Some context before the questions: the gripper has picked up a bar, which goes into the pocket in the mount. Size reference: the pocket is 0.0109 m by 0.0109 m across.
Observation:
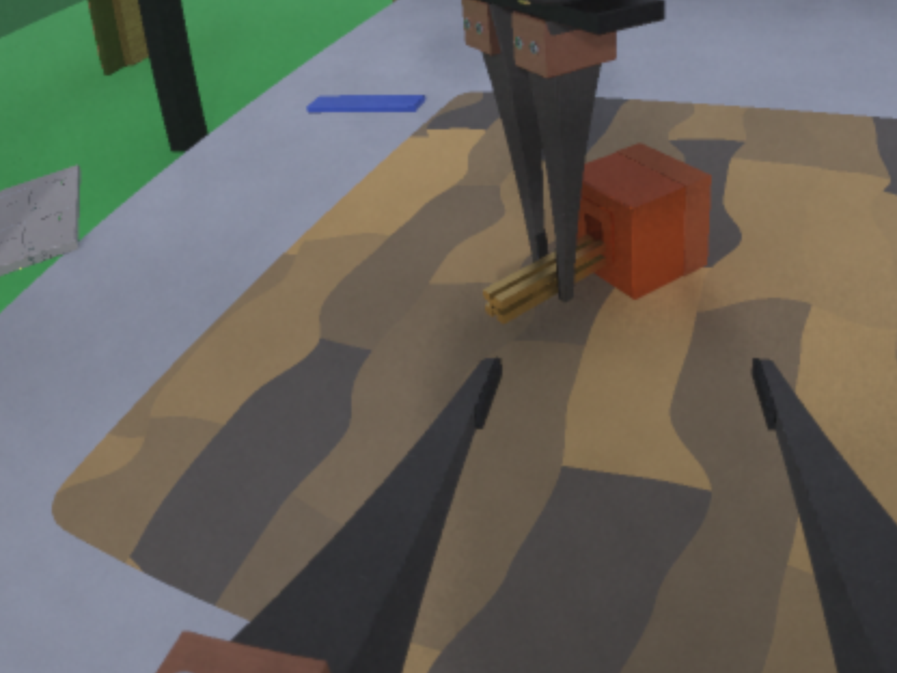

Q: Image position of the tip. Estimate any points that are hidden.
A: (596, 249)
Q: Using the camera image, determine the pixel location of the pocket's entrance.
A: (593, 229)
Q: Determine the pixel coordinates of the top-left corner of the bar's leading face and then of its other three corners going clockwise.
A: (586, 234), (605, 243), (605, 265), (587, 256)
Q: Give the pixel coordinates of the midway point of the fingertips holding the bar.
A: (554, 291)
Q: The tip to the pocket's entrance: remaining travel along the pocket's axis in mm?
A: 2 mm
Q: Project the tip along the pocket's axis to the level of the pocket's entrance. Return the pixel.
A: (600, 247)
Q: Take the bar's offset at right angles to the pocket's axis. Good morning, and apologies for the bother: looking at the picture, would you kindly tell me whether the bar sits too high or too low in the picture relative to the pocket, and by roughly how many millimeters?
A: Too low, by 8 mm
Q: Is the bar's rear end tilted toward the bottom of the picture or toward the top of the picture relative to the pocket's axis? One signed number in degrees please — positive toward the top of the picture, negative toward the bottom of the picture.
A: -4
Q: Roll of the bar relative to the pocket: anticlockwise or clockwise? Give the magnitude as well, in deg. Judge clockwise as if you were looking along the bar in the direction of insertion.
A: Can't tell exactly from this view: somewhere between 9° clockwise and 29° anticlockwise. I'd look again from closer, or from another side.
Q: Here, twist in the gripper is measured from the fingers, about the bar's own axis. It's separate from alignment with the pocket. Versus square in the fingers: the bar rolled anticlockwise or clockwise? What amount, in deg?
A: Hard to tell from this view: probably between 6° clockwise and 32° anticlockwise. I'd look again from closer, or from another side.
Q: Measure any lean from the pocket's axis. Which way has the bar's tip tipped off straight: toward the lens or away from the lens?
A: Away from the lens, by 6°.
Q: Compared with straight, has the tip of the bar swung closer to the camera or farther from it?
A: farther
